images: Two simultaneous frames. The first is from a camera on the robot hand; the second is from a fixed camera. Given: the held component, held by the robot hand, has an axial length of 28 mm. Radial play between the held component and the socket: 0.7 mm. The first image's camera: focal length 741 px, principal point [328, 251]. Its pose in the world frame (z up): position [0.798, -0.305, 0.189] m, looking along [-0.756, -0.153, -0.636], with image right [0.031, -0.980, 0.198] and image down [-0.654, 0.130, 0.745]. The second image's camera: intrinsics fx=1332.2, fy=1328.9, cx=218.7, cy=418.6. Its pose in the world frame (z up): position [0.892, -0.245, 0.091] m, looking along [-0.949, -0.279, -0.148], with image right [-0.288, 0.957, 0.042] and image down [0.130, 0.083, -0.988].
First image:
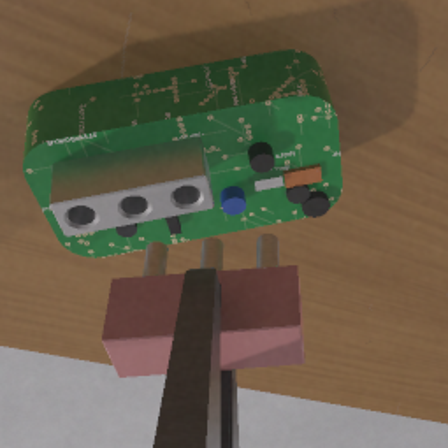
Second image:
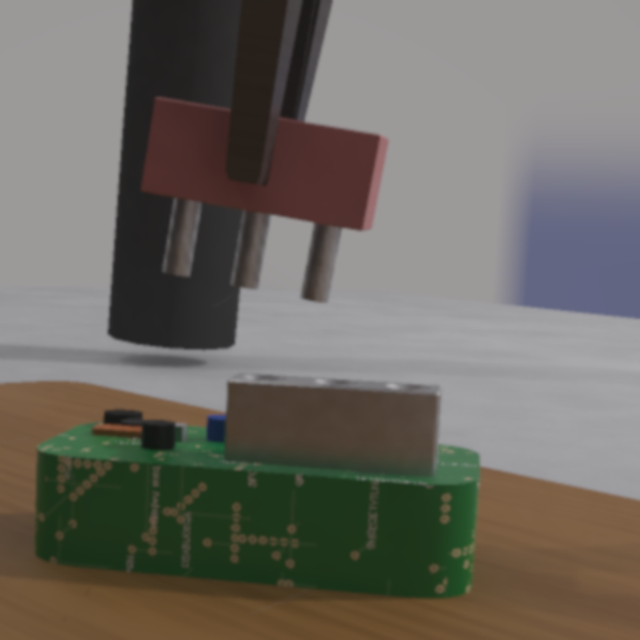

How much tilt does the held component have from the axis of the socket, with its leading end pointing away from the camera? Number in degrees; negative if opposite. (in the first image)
0.3

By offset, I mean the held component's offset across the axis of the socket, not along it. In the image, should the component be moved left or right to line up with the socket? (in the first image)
Left

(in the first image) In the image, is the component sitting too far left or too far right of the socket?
Right

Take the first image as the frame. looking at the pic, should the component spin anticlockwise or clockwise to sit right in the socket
anticlockwise

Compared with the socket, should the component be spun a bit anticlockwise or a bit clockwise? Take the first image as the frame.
anticlockwise

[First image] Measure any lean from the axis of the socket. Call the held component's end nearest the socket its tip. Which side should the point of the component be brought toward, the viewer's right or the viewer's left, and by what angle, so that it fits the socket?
The viewer's left, 7.9°

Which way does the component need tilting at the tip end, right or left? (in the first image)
Left

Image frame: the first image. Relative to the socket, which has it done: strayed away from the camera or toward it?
toward

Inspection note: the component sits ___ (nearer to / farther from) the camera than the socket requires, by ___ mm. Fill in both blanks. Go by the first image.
Nearer to, 2 mm
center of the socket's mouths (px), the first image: [134, 207]
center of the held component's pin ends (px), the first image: [212, 244]
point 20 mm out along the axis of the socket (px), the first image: [137, 274]
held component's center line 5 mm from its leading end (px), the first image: [211, 262]
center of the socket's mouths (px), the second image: [335, 382]
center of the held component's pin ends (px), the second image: [244, 286]
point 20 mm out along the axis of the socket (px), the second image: [342, 261]
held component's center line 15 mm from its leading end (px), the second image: [259, 197]
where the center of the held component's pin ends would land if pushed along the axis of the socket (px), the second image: [240, 375]
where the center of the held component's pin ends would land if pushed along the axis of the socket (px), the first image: [206, 196]

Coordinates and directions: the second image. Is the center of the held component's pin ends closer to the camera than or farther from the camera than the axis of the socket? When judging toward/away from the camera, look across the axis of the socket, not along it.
farther

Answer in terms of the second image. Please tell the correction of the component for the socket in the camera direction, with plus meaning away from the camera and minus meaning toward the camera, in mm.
-3 mm

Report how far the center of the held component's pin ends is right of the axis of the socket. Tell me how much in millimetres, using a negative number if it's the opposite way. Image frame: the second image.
-16

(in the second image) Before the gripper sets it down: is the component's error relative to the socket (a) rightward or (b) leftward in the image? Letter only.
b
